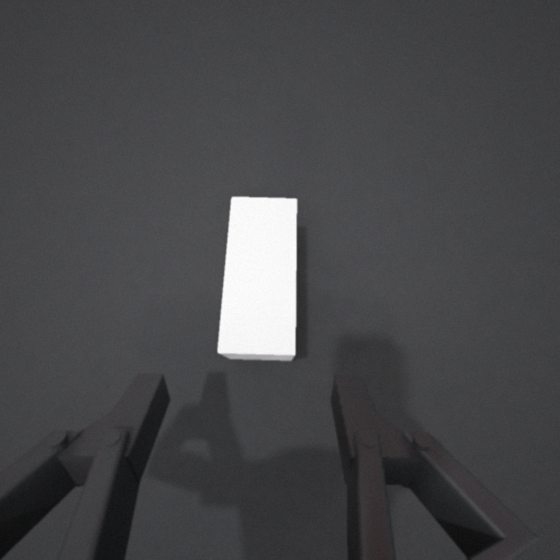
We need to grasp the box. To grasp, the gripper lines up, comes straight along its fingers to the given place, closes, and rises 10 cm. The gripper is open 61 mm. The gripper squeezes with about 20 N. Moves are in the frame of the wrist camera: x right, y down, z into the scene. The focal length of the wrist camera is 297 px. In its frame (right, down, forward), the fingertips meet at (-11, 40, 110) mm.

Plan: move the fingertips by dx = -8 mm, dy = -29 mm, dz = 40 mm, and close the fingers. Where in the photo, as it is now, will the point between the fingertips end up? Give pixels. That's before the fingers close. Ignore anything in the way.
(241, 301)

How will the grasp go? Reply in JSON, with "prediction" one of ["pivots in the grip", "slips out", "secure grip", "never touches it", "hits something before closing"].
{"prediction": "secure grip"}
